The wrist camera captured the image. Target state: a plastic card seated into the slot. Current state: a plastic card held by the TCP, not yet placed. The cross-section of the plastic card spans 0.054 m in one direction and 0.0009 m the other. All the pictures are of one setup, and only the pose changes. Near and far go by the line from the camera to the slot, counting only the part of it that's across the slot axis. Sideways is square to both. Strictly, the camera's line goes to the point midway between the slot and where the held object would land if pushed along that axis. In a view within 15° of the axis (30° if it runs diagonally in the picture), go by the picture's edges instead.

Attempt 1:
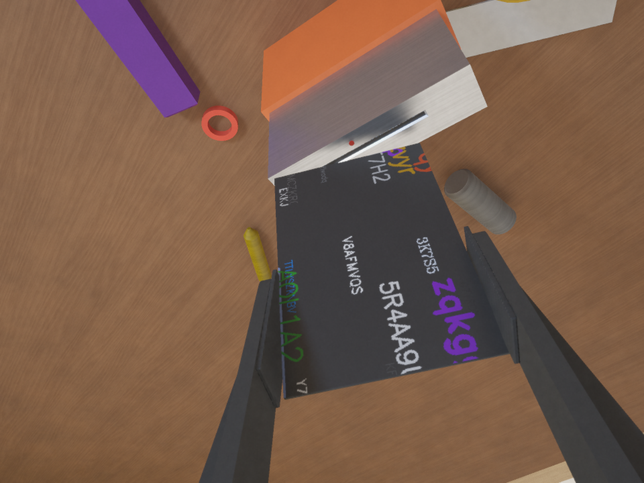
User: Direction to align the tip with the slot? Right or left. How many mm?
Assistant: 4.7 mm right
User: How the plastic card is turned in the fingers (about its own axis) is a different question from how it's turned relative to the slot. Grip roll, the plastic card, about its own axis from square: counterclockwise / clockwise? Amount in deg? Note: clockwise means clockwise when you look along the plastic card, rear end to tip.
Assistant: 2° clockwise
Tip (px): [346, 161]
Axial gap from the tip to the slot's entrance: 5.5 mm

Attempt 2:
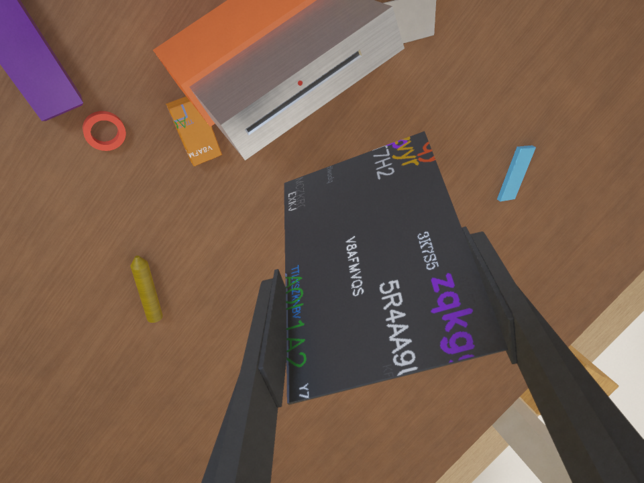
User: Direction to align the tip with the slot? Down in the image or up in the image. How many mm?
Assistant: 8.5 mm up
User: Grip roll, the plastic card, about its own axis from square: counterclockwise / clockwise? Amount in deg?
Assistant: 7° counterclockwise
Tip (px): [352, 158]
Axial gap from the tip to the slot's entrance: 35.9 mm

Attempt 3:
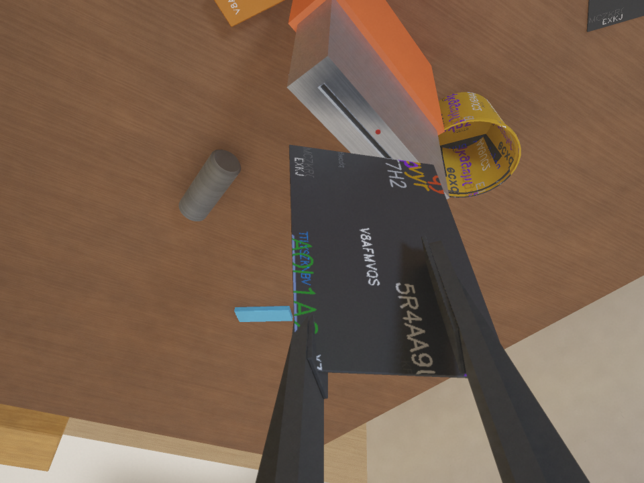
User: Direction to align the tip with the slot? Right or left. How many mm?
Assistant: 2.1 mm right
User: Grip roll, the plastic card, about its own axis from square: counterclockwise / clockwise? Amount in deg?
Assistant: 27° clockwise
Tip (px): [363, 155]
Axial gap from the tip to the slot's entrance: 12.3 mm

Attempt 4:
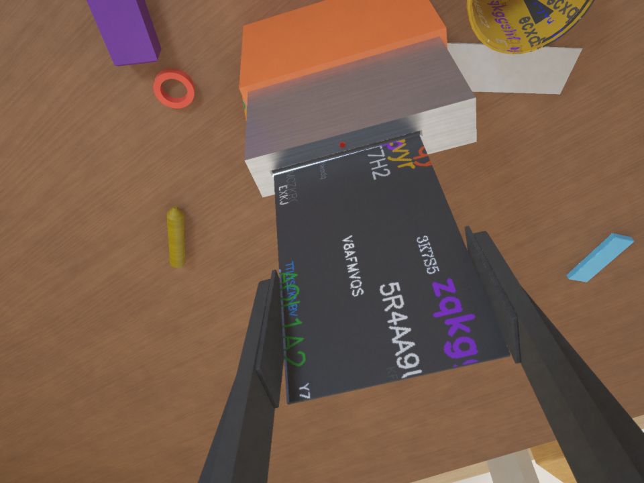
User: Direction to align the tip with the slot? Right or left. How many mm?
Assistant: 0.0 mm
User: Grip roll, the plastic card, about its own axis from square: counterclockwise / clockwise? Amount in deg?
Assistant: 0°
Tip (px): [345, 156]
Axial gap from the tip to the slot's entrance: 0.6 mm

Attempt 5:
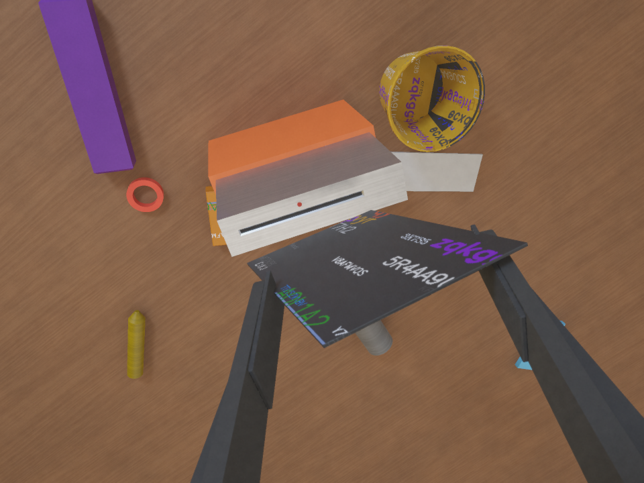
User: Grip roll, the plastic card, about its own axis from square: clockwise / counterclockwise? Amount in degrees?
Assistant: 4° counterclockwise
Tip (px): [311, 236]
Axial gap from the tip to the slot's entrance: 21.5 mm

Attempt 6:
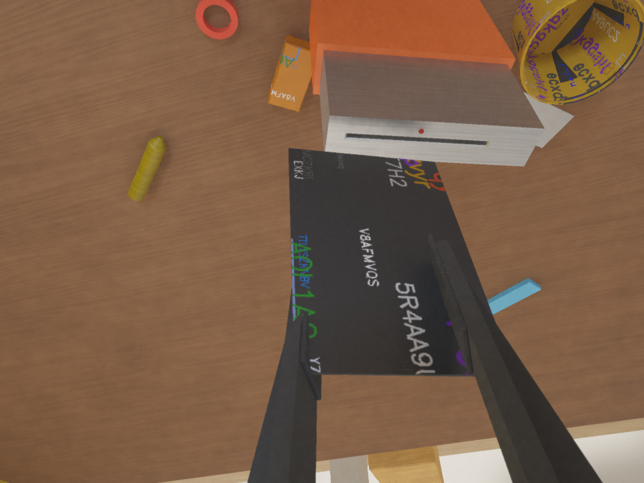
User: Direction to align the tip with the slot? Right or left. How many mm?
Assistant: 20.7 mm right
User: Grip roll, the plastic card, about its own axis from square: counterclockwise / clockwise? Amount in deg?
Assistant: 24° clockwise
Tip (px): [363, 155]
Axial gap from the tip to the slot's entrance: 10.2 mm
